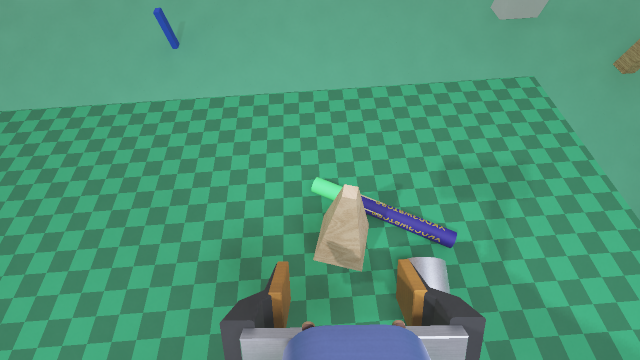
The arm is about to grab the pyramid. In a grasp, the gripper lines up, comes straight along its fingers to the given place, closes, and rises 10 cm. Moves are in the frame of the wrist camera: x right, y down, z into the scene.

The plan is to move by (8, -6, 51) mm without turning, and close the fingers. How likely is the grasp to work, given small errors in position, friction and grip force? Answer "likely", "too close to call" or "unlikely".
too close to call
